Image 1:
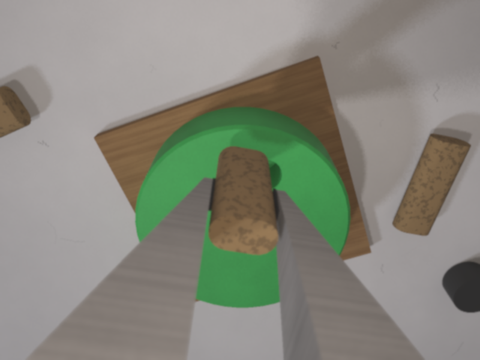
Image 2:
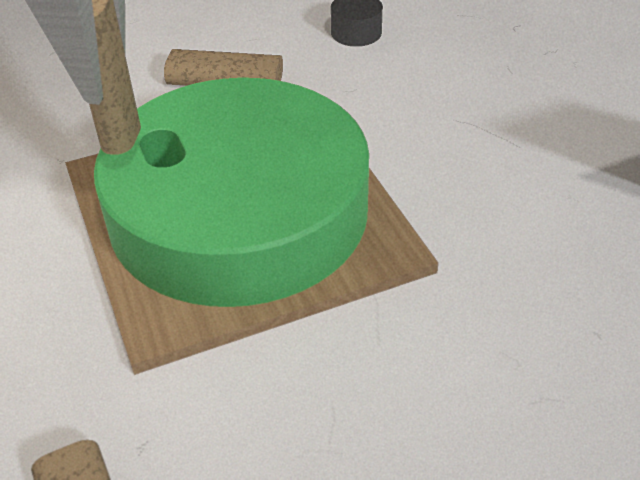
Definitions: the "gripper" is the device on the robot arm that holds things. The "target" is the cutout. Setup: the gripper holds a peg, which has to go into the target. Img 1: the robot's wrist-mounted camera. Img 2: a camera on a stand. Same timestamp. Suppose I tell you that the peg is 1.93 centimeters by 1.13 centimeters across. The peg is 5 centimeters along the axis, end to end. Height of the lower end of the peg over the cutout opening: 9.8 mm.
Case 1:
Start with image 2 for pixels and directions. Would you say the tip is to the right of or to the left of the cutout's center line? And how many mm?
left, 12.9 mm

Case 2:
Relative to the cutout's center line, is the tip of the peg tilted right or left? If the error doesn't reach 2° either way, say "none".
none

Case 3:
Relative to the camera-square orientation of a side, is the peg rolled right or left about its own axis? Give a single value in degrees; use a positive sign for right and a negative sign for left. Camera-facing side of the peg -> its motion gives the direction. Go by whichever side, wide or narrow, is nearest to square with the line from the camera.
-25.1

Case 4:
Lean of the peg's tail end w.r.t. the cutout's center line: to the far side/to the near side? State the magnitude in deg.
near side, 0.3°

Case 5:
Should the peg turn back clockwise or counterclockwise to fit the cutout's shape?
counterclockwise

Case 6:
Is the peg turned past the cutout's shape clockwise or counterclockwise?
clockwise

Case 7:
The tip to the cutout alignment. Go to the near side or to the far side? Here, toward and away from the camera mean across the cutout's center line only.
far side

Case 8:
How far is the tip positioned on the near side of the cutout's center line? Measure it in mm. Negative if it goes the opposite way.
2.6

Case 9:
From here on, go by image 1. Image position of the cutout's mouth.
[256, 178]

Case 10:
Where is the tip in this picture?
[243, 161]

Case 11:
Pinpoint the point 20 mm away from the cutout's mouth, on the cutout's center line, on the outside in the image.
[257, 202]

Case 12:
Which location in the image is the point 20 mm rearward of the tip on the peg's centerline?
[243, 185]

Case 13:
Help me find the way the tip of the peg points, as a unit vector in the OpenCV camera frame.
[0.00, -0.44, 0.90]

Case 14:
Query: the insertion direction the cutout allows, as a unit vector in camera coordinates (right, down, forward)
[-0.01, -0.44, 0.90]

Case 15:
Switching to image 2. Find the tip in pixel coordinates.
[120, 136]

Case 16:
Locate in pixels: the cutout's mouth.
[162, 147]

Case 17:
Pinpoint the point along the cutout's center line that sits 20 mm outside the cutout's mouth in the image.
[152, 100]

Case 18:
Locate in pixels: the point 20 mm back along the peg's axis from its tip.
[108, 87]

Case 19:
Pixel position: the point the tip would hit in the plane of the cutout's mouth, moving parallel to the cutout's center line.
[126, 158]

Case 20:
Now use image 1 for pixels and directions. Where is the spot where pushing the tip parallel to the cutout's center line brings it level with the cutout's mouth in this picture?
[243, 151]

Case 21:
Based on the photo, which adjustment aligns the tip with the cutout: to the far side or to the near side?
far side

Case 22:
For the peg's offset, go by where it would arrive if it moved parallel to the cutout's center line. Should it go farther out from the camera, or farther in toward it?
Farther out from the camera, 12.3 mm.

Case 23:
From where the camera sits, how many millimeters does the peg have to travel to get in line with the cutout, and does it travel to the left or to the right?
4.7 mm, to the right
